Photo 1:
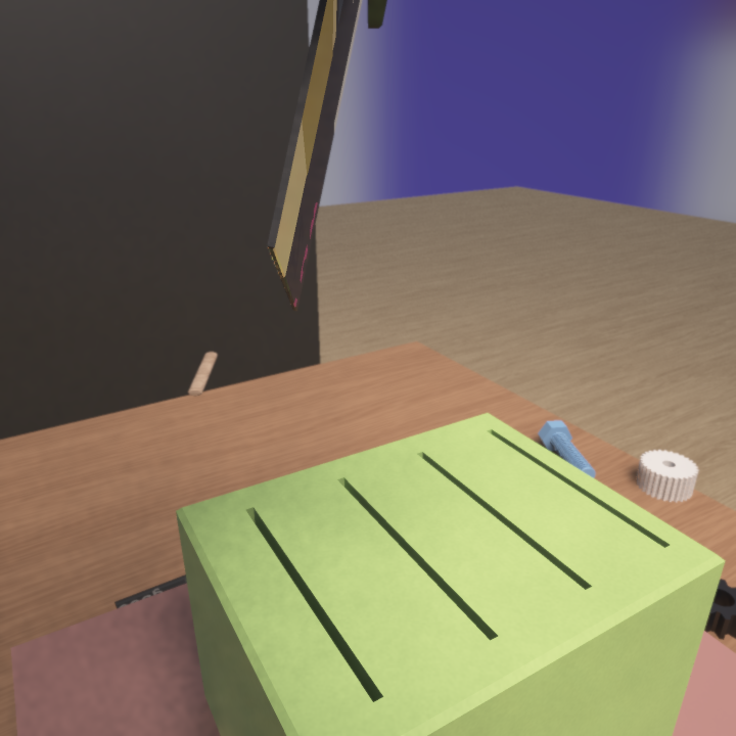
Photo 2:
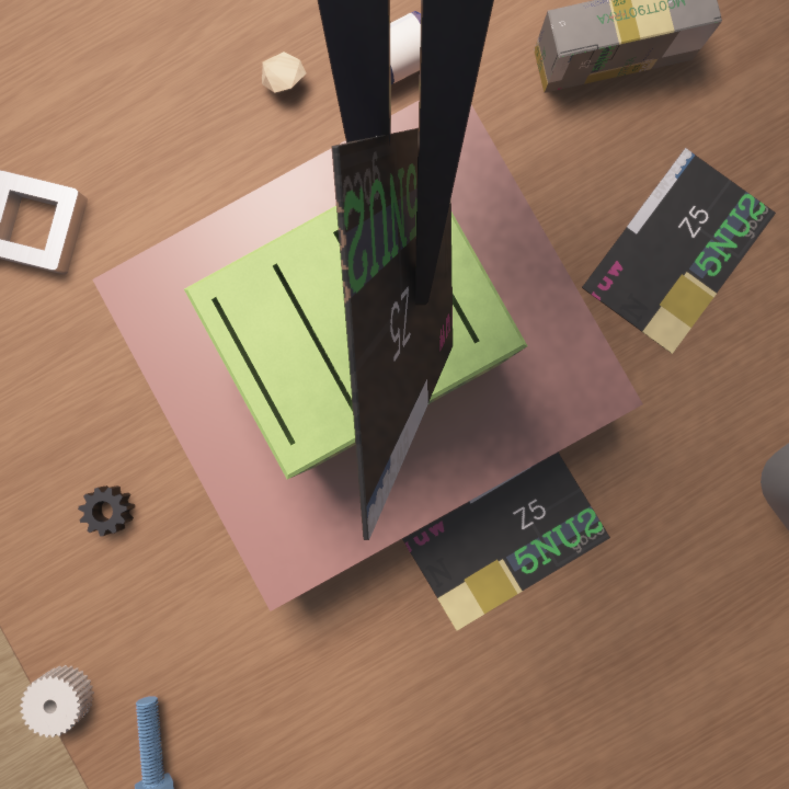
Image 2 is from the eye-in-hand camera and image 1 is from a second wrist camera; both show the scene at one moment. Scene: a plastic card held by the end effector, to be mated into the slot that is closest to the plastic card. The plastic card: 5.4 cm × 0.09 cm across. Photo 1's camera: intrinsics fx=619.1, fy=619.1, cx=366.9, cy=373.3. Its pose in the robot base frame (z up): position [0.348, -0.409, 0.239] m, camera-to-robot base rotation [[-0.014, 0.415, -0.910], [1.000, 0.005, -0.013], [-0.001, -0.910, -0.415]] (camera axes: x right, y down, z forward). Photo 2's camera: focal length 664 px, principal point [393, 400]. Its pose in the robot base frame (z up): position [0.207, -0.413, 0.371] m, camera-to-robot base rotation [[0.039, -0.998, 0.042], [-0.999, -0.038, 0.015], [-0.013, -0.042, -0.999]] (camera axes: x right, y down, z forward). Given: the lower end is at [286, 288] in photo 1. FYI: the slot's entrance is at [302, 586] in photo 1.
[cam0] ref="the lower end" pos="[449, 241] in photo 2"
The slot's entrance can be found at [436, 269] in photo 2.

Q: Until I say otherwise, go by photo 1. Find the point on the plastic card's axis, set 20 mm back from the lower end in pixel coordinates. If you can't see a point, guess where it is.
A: [311, 166]
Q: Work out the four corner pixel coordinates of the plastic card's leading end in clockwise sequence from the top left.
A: [267, 250], [275, 251], [296, 310], [292, 309]
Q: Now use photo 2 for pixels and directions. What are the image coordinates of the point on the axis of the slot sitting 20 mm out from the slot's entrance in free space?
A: [439, 253]
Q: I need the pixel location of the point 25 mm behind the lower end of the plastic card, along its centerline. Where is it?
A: [432, 264]
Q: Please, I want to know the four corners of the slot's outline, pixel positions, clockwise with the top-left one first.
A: [394, 200], [399, 197], [479, 339], [474, 342]
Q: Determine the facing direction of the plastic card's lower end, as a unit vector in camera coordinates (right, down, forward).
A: [0.22, -0.40, 0.89]
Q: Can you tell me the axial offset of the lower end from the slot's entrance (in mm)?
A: 55.6 mm
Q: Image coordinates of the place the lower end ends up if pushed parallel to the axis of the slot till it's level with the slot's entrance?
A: [437, 289]
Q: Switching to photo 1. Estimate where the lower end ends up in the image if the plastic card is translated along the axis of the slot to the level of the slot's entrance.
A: [301, 562]
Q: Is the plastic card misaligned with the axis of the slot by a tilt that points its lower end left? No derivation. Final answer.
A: Yes
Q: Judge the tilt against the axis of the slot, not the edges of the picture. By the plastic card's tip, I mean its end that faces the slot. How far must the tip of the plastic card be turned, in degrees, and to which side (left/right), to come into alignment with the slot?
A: 15 degrees, right
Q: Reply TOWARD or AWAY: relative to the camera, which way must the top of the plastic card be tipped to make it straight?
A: TOWARD
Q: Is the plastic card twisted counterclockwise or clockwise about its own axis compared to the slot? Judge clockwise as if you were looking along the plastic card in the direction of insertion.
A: Clockwise
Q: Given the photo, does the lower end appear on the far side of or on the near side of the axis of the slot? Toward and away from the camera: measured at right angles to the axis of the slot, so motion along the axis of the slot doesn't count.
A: Far side
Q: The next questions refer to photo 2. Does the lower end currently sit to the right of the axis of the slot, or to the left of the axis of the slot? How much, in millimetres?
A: Right, 0.5 mm
